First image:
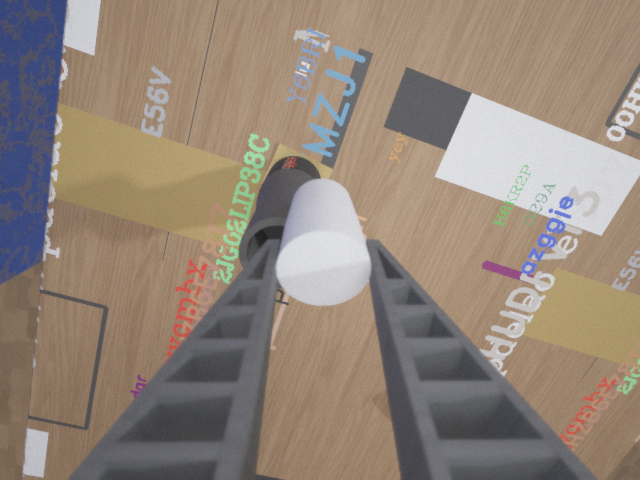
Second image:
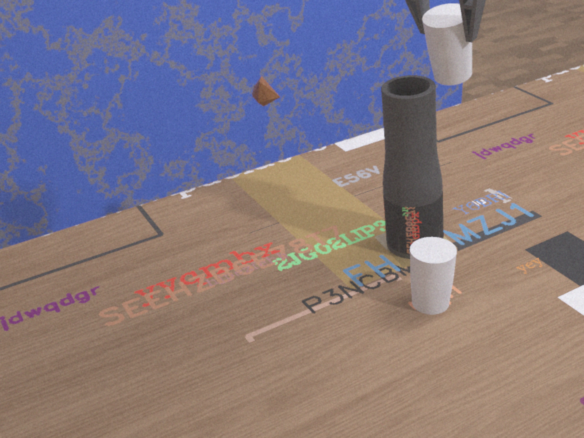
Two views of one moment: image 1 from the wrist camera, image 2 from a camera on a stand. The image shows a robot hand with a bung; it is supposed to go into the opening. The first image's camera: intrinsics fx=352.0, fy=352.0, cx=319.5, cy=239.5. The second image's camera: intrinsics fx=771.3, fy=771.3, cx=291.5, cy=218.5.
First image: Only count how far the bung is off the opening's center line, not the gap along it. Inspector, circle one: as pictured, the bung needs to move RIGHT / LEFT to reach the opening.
Left
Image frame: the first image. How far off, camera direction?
23.2 mm too close to the camera.
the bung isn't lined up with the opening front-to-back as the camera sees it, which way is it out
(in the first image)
forward, toward the camera
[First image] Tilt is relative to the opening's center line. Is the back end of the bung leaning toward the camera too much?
No
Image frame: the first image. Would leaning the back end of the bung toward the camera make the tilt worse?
No
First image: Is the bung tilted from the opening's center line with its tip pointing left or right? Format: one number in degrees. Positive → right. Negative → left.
-1
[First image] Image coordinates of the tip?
(321, 206)
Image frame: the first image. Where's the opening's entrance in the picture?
(278, 255)
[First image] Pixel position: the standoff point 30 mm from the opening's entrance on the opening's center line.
(269, 295)
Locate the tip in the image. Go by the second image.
(452, 74)
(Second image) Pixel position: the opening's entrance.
(408, 86)
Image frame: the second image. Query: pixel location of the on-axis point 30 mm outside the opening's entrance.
(406, 37)
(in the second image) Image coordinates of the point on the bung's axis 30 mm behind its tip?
(447, 29)
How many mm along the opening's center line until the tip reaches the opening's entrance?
2.0 mm
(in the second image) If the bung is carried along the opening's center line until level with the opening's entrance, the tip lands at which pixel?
(452, 77)
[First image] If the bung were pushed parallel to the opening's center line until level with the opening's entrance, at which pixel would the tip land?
(321, 204)
